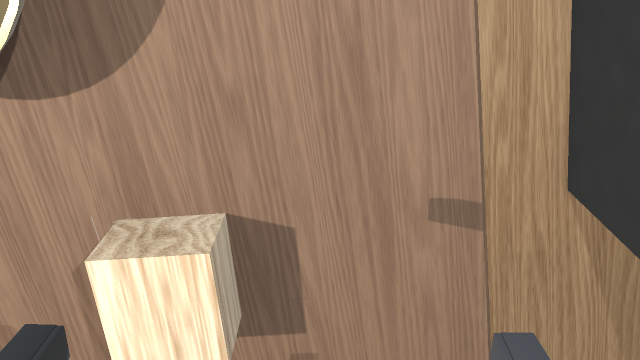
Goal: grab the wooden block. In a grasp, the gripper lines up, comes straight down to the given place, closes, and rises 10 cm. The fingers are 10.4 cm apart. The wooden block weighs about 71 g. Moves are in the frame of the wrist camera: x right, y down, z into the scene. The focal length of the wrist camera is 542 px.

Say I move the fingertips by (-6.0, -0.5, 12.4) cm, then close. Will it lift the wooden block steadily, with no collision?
Yes
